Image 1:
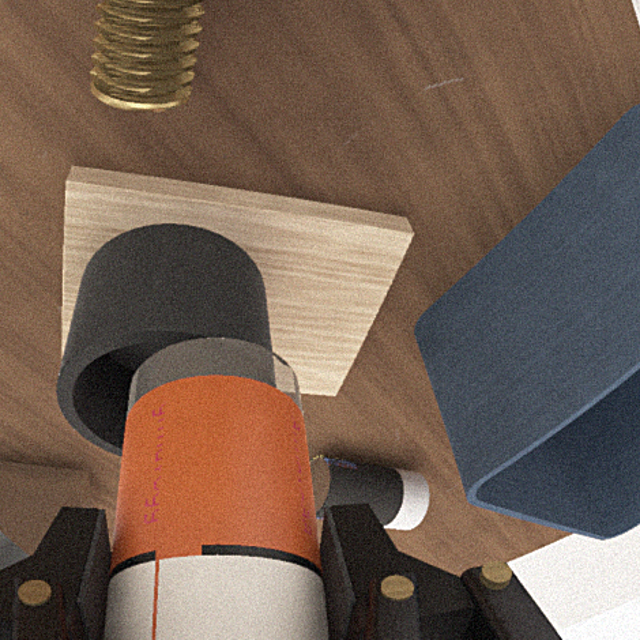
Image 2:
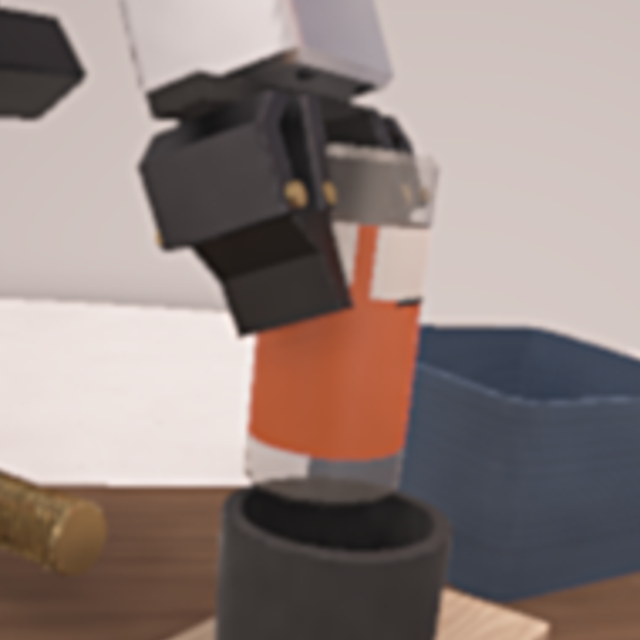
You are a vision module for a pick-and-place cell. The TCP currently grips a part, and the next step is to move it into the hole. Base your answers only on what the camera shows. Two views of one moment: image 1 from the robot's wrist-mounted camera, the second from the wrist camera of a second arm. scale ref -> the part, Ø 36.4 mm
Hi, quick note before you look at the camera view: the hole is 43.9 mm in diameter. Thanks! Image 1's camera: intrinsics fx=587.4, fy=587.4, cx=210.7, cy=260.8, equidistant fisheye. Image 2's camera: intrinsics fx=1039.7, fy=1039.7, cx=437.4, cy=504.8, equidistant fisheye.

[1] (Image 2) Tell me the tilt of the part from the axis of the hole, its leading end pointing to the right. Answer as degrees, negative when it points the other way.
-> 0
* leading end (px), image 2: (320, 482)
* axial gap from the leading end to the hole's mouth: 2.2 mm
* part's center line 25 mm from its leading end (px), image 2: (331, 378)
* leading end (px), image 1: (215, 389)
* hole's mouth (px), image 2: (337, 513)
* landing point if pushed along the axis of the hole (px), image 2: (319, 491)

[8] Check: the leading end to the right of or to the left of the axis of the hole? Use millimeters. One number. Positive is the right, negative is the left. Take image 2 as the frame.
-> -4.7
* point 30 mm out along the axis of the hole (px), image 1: (160, 523)
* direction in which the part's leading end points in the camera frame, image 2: [-0.13, 0.94, 0.33]
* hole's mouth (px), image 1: (166, 407)
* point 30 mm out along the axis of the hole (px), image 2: (352, 382)
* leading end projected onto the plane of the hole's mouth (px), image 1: (214, 381)
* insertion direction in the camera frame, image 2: [-0.13, 0.94, 0.32]

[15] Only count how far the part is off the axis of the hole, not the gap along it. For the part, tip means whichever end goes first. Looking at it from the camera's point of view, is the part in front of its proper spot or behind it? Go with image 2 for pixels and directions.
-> behind

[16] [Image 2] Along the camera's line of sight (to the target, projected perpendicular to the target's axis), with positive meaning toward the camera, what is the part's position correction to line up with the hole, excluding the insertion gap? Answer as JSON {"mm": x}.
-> {"mm": 13.9}
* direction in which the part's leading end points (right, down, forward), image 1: [0.00, -0.62, 0.79]

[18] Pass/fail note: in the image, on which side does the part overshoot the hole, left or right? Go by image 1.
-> Right

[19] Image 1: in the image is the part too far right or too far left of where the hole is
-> too far right
